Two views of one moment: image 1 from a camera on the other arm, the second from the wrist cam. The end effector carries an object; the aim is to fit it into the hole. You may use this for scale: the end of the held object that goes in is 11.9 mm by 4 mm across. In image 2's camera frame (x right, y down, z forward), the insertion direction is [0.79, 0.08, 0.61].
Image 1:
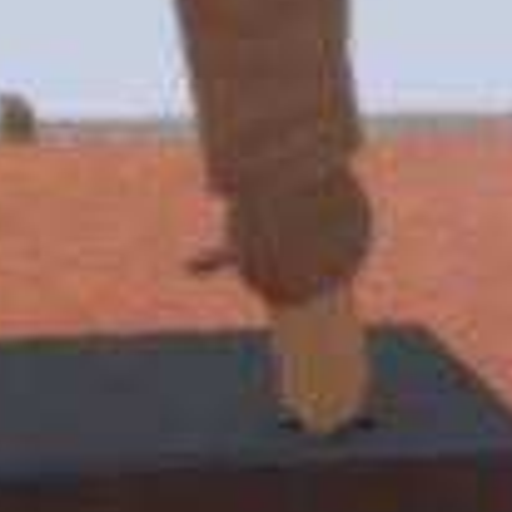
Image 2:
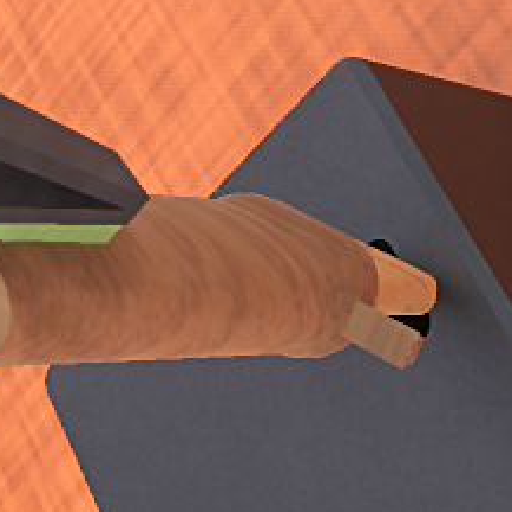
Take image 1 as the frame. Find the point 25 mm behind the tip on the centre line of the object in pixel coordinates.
(299, 228)

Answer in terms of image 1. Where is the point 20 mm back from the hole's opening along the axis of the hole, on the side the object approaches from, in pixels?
(333, 262)

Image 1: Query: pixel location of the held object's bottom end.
(333, 422)

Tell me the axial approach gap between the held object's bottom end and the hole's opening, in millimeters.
1

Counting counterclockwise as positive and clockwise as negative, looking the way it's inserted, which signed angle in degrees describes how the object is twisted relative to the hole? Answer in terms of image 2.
27°

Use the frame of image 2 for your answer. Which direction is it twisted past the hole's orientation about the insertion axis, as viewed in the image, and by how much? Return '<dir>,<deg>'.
counterclockwise,27

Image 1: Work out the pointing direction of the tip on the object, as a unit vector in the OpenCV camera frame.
[0.16, 0.91, 0.39]

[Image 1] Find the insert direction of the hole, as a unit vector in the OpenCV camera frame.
[-0.02, 0.97, 0.26]

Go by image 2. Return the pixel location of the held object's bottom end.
(404, 276)

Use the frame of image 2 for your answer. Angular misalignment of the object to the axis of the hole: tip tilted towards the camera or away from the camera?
Away

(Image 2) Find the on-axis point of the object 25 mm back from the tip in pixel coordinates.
(275, 274)

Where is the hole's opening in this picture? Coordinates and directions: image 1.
(329, 424)

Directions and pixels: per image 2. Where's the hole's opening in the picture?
(394, 291)

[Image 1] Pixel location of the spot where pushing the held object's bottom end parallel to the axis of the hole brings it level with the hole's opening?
(333, 429)

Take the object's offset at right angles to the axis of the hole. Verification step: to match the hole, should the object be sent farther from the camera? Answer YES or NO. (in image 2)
YES

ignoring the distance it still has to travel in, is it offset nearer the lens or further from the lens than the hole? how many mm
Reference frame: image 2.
nearer the lens, 2 mm

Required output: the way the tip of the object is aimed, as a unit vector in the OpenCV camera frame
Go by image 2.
[0.65, -0.02, 0.76]

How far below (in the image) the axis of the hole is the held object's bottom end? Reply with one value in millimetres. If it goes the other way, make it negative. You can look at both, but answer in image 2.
-2

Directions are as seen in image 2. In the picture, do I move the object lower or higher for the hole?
Move it lower in the picture.

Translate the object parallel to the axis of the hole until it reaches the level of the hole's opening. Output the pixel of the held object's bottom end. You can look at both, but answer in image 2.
(411, 277)
